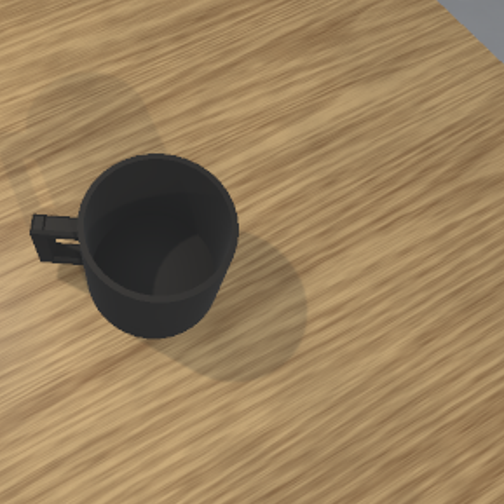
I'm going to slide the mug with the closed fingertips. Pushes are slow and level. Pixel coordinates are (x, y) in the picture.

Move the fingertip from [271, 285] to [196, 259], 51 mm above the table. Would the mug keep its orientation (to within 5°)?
Yes
